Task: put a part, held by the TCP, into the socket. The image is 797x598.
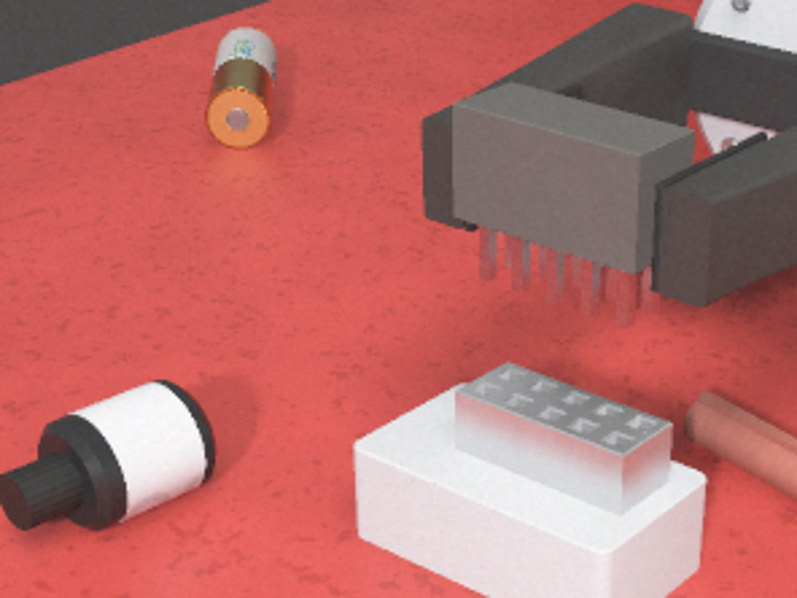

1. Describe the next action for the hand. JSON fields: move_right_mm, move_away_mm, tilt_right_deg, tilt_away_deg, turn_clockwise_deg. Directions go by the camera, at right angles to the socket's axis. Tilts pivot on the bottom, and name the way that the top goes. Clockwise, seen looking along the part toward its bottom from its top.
{"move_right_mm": -0.4, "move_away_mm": -0.3, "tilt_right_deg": 0, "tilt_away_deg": 0, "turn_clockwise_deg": 0}
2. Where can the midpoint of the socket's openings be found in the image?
x=562, y=405
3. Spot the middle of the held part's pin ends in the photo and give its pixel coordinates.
x=567, y=294
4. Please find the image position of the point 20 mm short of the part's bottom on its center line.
x=570, y=193
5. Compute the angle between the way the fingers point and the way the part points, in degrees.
90
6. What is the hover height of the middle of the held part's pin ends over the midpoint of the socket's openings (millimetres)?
24
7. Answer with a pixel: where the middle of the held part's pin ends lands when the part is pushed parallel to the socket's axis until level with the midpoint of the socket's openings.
x=564, y=405
